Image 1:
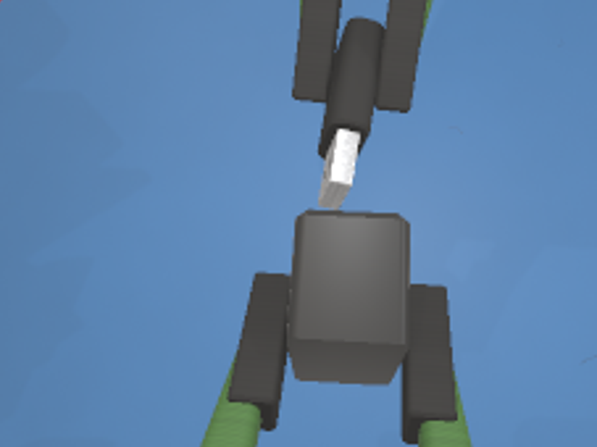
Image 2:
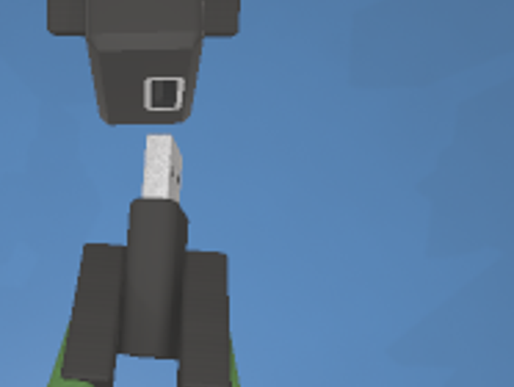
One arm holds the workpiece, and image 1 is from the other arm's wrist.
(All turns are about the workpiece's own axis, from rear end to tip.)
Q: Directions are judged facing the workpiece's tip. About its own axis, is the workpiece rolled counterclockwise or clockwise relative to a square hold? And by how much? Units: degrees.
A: clockwise, 12°
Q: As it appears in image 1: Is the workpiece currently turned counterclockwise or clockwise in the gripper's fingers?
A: clockwise
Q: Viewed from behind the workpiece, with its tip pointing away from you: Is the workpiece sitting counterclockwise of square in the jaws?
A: yes
